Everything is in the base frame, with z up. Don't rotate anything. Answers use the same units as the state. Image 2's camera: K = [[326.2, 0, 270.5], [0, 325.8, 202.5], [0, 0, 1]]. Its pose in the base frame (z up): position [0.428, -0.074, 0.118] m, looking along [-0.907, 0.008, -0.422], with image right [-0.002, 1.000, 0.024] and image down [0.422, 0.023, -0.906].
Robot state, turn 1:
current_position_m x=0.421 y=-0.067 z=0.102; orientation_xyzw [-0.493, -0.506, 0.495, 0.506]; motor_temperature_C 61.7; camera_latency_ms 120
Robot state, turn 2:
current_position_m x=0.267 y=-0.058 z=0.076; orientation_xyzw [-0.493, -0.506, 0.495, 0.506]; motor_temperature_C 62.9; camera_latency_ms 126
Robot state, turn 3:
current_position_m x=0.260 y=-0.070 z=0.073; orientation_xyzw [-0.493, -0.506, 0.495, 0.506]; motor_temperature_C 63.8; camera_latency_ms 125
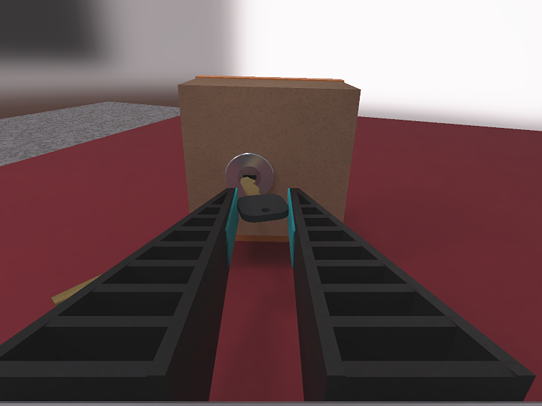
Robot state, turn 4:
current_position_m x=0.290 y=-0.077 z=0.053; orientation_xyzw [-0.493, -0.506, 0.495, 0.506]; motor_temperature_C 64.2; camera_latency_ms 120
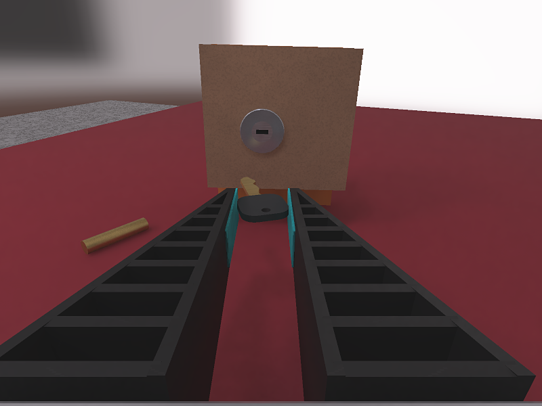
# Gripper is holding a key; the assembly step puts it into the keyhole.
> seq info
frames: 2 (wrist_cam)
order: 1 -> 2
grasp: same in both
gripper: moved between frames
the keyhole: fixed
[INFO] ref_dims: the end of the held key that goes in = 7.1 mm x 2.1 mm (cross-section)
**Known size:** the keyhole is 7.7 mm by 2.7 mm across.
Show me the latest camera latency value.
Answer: 120 ms
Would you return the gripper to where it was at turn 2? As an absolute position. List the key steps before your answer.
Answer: Now at x=0.290 y=-0.077 z=0.053
Move by x=-0.023 y=0.019 z=0.023
x: 0.290 - 0.023 = 0.267
y: -0.077 + 0.019 = -0.058
z: 0.053 + 0.023 = 0.076
Answer: x=0.267 y=-0.058 z=0.076
